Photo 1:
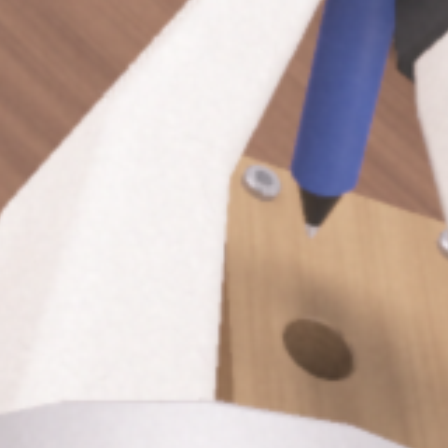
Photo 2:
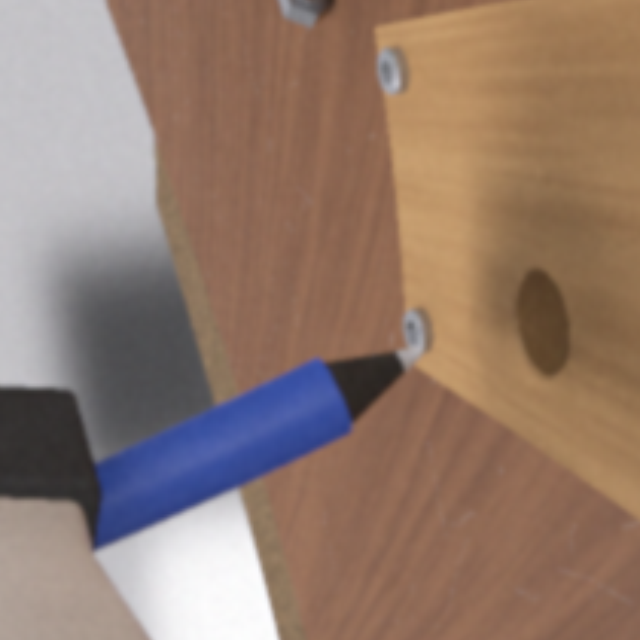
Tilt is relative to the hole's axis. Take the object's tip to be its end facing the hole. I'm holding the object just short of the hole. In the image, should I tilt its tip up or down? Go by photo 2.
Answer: Down
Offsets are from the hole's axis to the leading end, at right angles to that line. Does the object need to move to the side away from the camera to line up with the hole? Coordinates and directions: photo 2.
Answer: No
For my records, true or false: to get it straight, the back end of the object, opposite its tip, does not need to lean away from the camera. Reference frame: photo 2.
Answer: True
